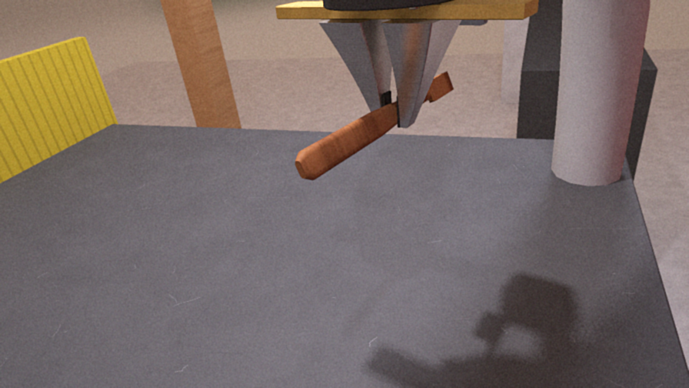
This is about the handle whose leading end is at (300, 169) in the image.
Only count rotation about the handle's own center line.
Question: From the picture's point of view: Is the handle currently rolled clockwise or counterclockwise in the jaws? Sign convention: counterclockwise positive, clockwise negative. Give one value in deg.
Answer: 23
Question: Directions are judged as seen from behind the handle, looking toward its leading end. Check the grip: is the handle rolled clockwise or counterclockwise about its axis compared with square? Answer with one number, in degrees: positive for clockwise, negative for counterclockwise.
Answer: 23
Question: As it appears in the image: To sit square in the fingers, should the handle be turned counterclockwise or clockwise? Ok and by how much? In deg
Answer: clockwise, 23 degrees
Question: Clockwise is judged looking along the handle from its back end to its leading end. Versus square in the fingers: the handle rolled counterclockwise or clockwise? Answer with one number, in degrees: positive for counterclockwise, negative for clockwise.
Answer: -23
